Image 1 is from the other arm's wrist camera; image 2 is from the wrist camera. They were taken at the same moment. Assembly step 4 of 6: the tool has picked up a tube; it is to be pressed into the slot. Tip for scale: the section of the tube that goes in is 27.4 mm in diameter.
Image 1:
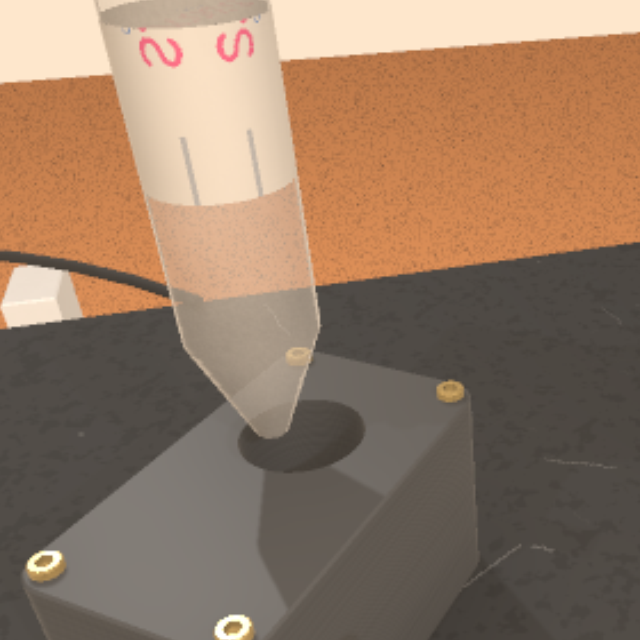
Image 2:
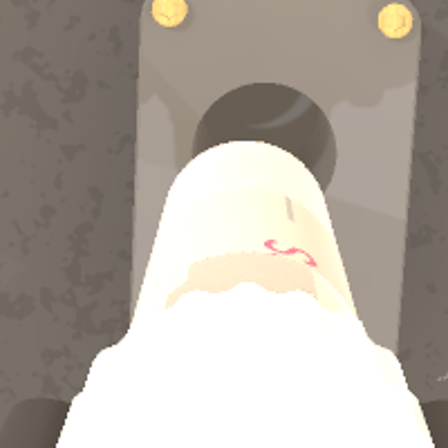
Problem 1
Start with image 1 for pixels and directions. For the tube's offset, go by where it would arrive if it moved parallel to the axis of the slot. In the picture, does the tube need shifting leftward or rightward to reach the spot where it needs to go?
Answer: It needs shifting rightward.

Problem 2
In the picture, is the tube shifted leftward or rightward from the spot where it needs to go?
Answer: It's shifted leftward.

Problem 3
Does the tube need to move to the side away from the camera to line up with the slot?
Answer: Yes

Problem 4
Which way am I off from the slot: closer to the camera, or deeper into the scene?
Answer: Closer to the camera.

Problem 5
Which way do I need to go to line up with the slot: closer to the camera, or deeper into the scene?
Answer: Deeper into the scene.
